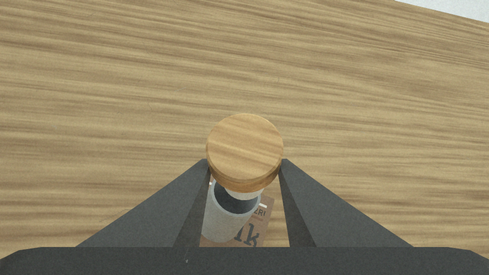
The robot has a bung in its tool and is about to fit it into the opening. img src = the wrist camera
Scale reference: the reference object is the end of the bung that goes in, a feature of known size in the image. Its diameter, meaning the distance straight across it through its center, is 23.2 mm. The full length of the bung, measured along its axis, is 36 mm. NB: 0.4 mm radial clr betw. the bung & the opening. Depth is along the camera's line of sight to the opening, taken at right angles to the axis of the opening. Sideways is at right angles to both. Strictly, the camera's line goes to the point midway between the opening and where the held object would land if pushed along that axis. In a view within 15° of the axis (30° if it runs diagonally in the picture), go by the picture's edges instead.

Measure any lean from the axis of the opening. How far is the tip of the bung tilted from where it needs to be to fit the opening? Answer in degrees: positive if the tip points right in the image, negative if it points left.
+12°
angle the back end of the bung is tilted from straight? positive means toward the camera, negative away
+14°
